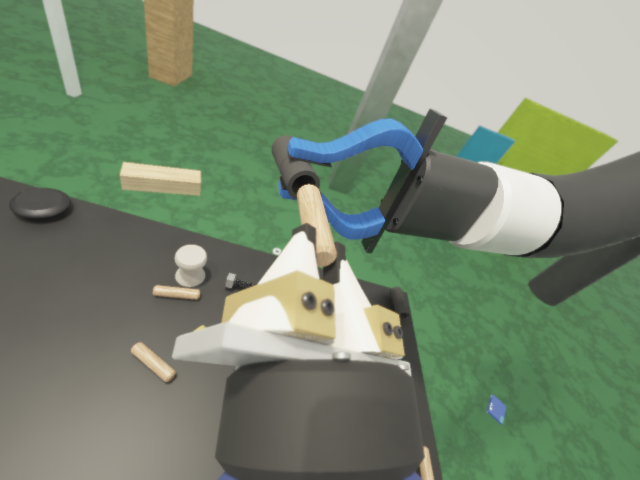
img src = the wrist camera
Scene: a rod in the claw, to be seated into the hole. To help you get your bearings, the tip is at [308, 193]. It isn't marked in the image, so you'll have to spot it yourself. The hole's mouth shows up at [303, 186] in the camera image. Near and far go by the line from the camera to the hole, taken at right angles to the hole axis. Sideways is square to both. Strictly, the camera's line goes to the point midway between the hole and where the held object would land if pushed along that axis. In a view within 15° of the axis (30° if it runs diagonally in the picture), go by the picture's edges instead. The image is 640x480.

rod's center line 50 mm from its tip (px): [321, 255]
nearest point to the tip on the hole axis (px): [307, 193]
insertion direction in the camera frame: [-0.30, -0.66, 0.69]
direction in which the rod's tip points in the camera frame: [-0.15, -0.65, 0.74]
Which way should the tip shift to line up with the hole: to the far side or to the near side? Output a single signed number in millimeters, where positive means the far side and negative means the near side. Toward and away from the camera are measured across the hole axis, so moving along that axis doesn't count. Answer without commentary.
+0.2
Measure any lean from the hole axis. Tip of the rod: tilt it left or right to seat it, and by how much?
Left by 8°
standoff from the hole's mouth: 8.0 mm
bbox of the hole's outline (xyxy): [292, 174, 315, 196]
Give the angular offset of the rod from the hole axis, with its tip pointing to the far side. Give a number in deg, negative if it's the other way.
+5
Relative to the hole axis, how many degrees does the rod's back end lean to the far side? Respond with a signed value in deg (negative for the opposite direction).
-5
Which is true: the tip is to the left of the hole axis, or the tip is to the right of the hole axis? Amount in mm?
right, 0.3 mm
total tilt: 10°
